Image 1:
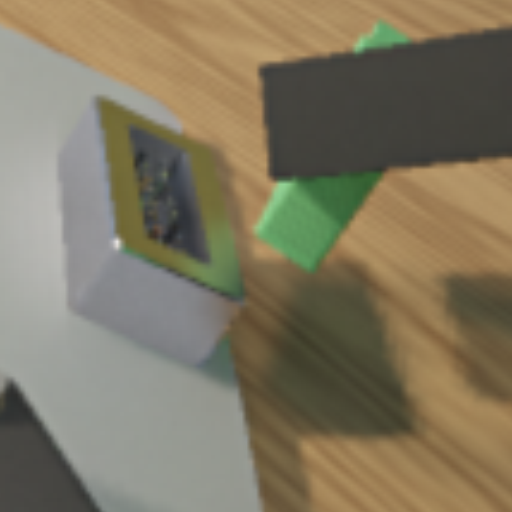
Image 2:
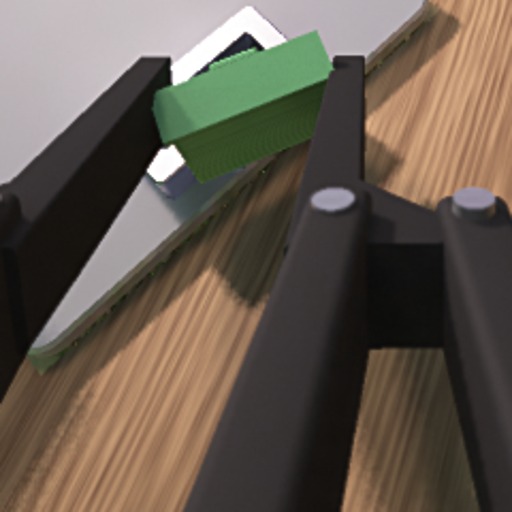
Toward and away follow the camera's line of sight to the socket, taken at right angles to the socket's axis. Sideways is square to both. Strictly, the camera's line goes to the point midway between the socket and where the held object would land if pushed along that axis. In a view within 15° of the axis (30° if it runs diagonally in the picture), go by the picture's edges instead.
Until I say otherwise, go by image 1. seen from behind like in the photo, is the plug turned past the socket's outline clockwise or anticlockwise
clockwise
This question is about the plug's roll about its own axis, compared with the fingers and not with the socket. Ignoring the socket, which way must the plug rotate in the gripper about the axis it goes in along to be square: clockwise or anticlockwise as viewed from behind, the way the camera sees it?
clockwise
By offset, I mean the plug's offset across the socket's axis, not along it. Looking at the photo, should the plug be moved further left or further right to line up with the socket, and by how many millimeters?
Further left, 14.9 mm
